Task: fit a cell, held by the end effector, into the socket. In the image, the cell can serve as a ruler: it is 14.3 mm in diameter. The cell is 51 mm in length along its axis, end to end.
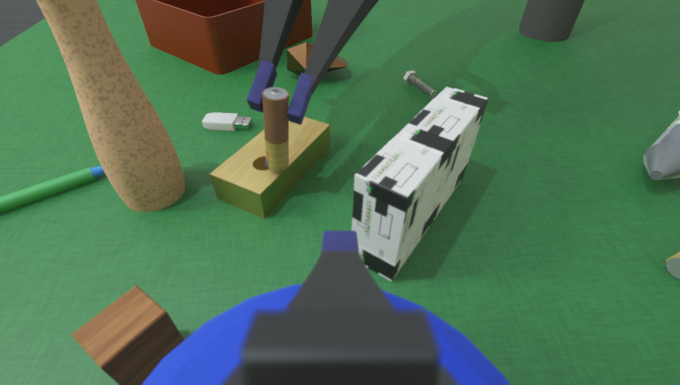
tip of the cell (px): (277,163)
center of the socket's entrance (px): (264,163)
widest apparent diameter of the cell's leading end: 23 px
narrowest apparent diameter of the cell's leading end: 14 px
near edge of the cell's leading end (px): (278,171)
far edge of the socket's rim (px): (263,156)
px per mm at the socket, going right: 1.6
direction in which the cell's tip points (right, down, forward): [-0.10, 0.72, 0.69]
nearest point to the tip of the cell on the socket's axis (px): (263,159)
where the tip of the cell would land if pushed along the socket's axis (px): (277,167)

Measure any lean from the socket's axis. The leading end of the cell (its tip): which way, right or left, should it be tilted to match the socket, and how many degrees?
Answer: Right, 5°

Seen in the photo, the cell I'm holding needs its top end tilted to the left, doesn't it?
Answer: Yes

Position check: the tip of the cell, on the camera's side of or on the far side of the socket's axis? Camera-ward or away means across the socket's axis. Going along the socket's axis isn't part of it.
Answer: camera's side

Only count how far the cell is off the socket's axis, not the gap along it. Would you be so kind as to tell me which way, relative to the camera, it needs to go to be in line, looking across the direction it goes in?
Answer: Away from the camera

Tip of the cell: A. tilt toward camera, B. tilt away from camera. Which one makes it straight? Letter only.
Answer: A

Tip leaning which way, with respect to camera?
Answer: Away from the camera.
